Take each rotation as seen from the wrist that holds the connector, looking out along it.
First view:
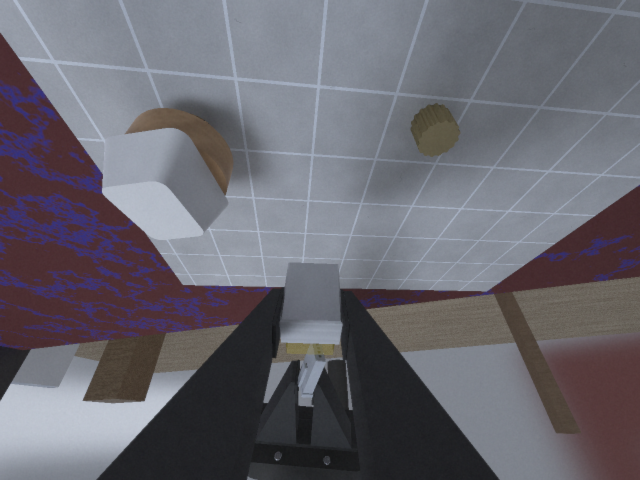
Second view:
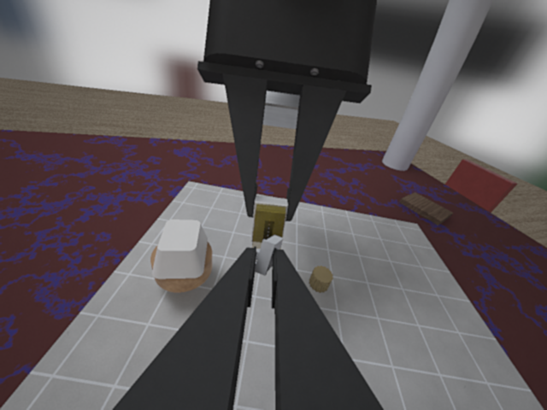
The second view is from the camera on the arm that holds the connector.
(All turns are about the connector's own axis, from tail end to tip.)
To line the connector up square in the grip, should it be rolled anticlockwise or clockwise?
anticlockwise
